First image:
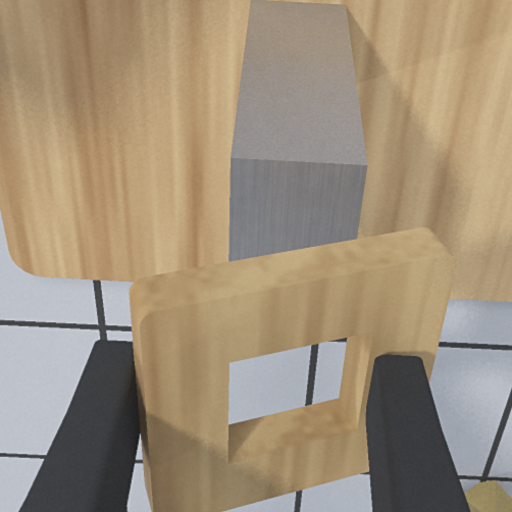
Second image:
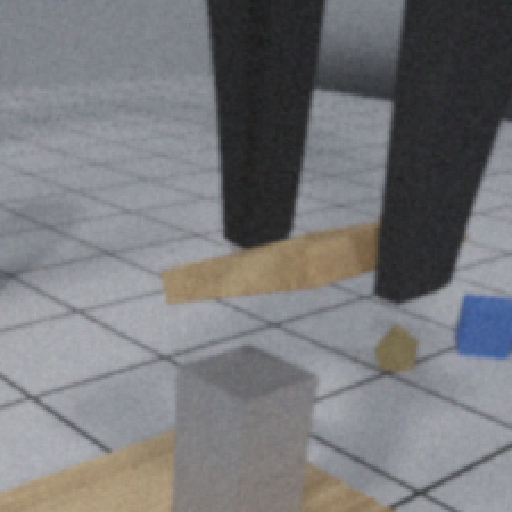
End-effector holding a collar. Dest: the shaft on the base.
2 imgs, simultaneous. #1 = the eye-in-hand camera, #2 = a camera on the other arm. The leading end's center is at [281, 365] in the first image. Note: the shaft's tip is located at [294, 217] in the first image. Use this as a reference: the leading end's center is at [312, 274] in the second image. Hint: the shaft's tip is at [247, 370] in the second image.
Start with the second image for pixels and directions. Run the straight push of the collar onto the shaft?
Not yet. Tilt the collar's rear end 16° right and 14° toward the camera, pivoting on its leading end. Move the collar 9.5 mm left and 9.2 mm toward the camera. Then slide it straight on.
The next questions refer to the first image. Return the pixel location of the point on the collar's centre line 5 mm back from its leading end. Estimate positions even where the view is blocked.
[294, 392]
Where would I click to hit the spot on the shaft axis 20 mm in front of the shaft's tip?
[294, 315]
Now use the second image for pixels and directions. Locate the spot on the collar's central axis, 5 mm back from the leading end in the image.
[307, 245]
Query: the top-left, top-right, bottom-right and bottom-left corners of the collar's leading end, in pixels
[163, 305], [307, 264], [472, 240], [318, 287]
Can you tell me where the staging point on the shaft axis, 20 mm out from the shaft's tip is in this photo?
[257, 262]
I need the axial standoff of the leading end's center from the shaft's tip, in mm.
15.7
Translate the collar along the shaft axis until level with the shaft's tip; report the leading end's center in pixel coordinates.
[301, 355]
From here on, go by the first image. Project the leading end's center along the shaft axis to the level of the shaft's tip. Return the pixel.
[283, 288]
